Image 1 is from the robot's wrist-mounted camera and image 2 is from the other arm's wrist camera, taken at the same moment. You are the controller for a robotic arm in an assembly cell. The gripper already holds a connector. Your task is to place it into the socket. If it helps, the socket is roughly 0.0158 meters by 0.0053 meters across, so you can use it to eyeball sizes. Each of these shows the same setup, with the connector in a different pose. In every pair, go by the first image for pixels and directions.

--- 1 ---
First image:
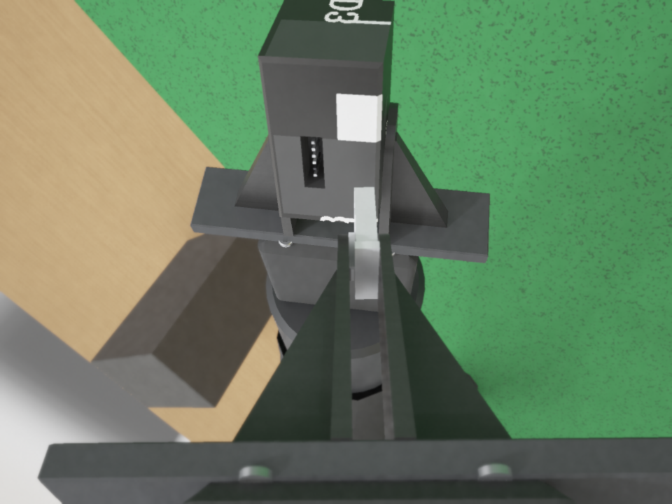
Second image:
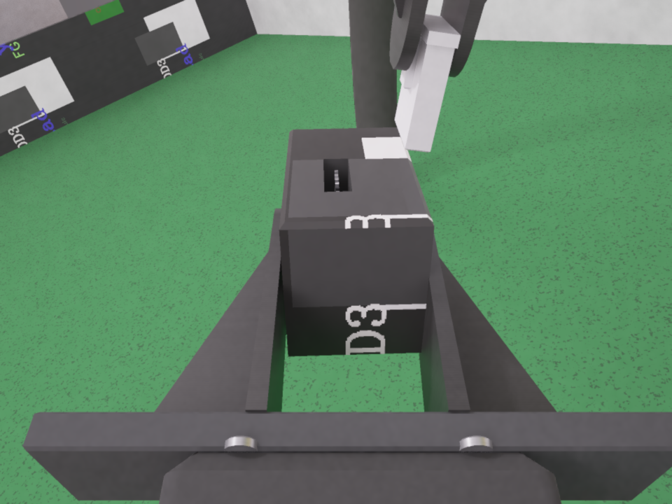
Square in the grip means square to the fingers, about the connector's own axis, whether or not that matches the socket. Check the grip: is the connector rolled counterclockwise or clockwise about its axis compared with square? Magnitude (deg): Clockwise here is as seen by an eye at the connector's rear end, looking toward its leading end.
0°
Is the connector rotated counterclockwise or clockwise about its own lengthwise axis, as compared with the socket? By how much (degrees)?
0°
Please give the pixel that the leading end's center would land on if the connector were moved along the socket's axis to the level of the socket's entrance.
[368, 184]

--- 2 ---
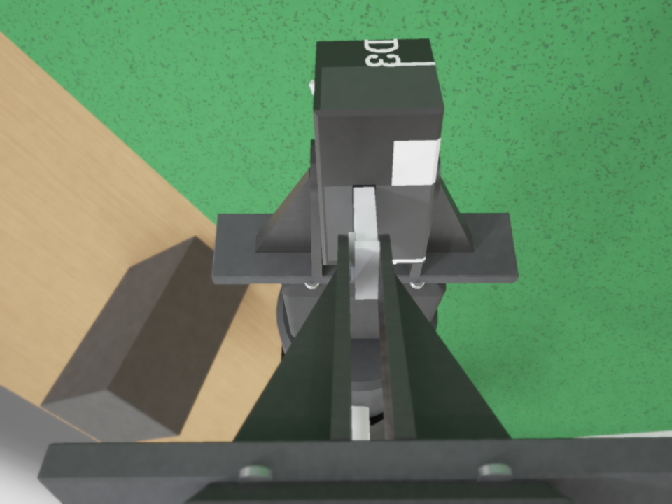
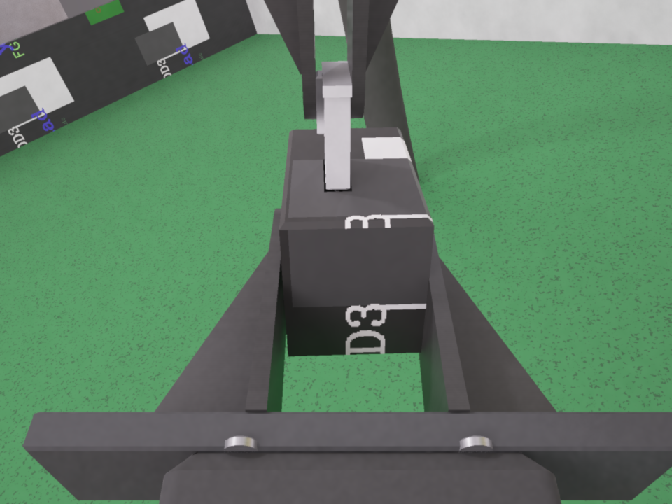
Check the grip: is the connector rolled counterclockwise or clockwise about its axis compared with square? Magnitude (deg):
0°
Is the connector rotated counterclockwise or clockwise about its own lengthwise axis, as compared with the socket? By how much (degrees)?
0°
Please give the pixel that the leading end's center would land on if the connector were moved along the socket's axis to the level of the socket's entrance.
[363, 210]

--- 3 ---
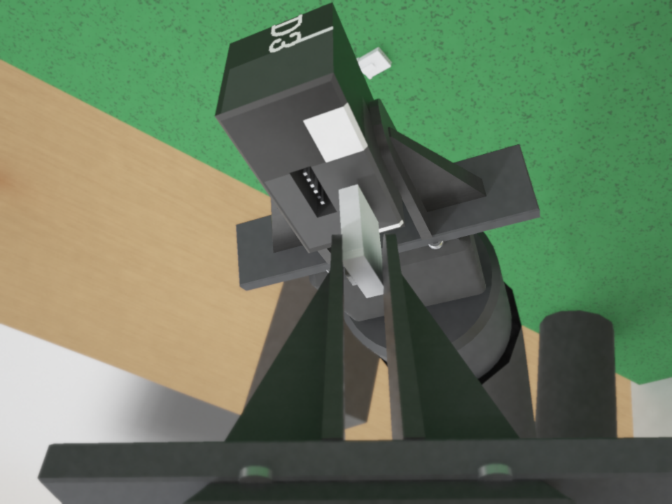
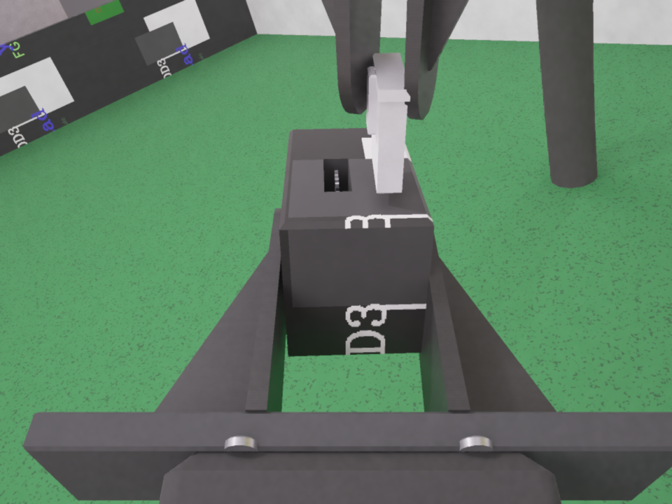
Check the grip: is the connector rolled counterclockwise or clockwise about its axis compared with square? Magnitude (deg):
counterclockwise, 20°
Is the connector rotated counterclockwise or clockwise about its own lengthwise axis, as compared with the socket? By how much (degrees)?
clockwise, 1°
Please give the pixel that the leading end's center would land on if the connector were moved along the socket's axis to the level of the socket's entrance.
[358, 197]

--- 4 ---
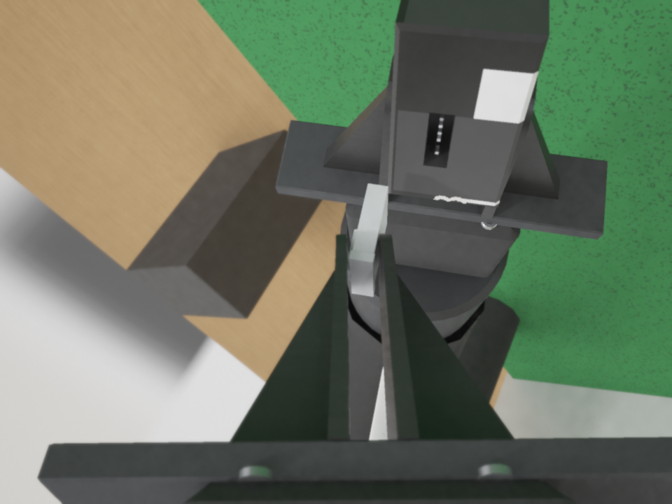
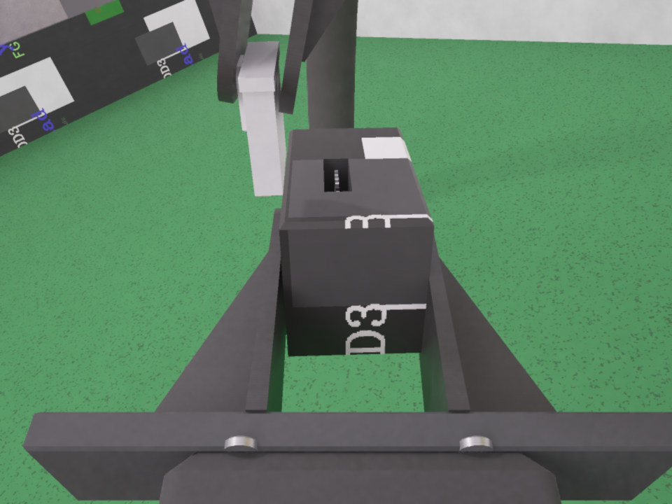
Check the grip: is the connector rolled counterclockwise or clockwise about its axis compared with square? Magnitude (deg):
counterclockwise, 2°
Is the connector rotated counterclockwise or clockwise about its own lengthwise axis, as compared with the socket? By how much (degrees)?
0°
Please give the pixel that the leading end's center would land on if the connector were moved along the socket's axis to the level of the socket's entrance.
[382, 180]

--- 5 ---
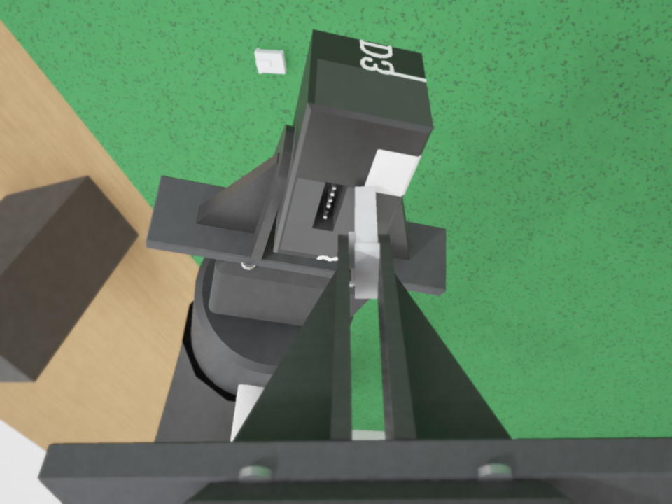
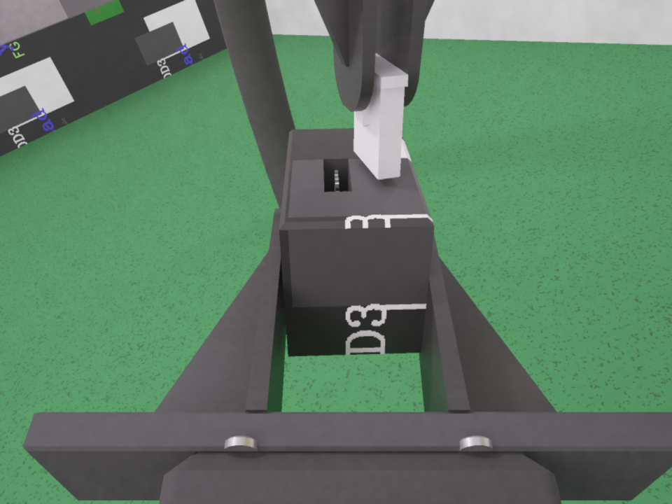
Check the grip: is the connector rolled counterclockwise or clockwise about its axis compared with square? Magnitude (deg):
0°
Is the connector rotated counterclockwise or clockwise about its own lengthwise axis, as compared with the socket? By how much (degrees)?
counterclockwise, 15°
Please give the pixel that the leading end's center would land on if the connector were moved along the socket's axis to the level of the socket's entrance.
[364, 206]

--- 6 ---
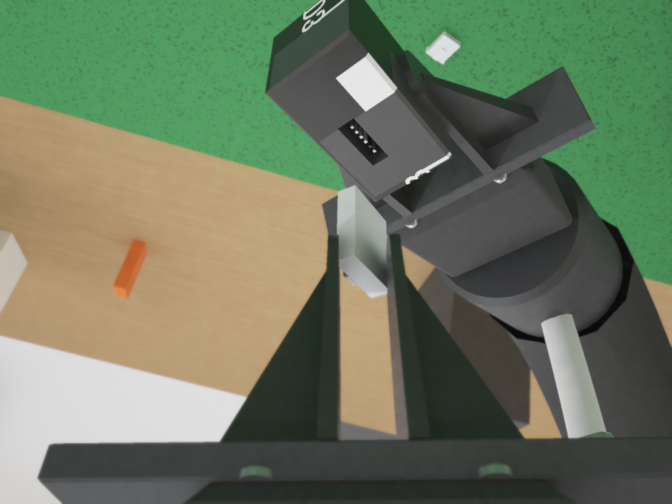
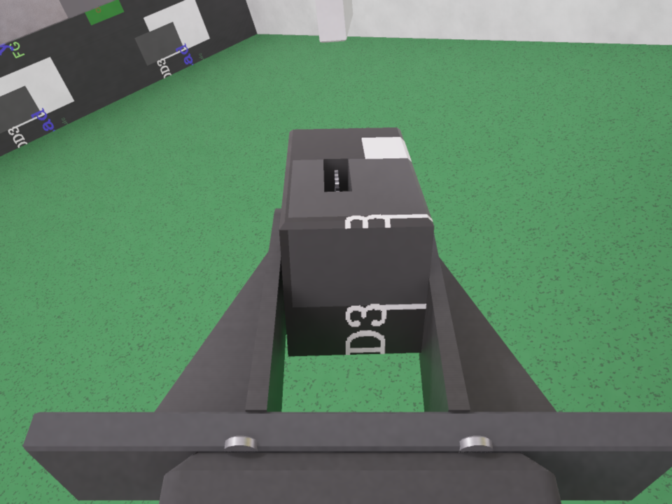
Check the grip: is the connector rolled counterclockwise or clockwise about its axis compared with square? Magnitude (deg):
counterclockwise, 30°
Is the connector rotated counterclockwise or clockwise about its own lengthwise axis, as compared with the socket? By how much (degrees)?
clockwise, 8°
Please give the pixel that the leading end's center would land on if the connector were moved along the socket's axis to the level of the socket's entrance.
[359, 136]
